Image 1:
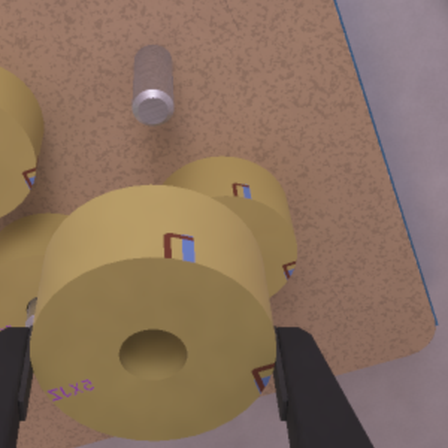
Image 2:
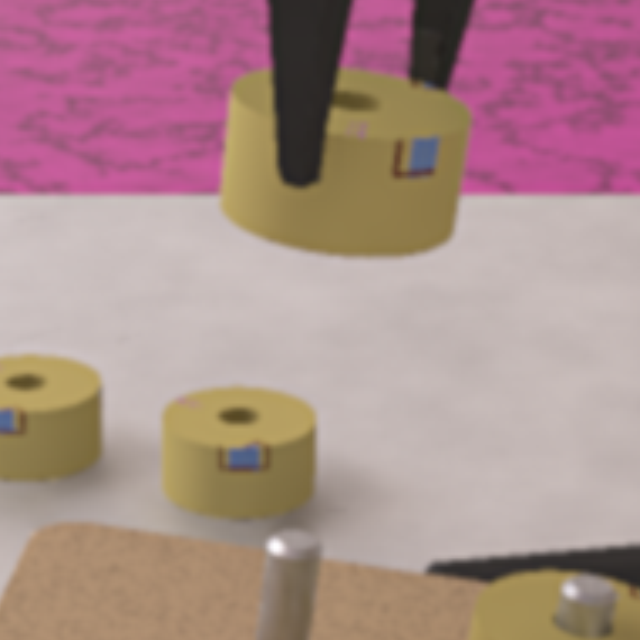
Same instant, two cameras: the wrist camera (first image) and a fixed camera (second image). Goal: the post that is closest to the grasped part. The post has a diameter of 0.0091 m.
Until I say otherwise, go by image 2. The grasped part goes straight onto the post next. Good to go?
Yes. It's lined up and straight, so guide it straight on.

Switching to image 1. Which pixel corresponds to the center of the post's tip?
[153, 110]

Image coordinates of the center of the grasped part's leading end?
[153, 275]

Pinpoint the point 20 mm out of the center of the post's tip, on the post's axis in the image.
[153, 160]

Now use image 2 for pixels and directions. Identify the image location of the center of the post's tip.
[296, 539]

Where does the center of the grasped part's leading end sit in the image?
[336, 216]

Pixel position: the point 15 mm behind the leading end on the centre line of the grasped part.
[349, 120]

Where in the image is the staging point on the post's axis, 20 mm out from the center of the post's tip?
[310, 428]

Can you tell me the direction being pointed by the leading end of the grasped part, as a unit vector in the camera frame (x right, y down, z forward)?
[-0.10, 0.87, 0.48]

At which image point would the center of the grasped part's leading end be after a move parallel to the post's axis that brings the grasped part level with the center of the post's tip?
[294, 539]

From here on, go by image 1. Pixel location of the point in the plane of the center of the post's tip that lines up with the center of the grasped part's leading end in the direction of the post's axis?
[153, 109]
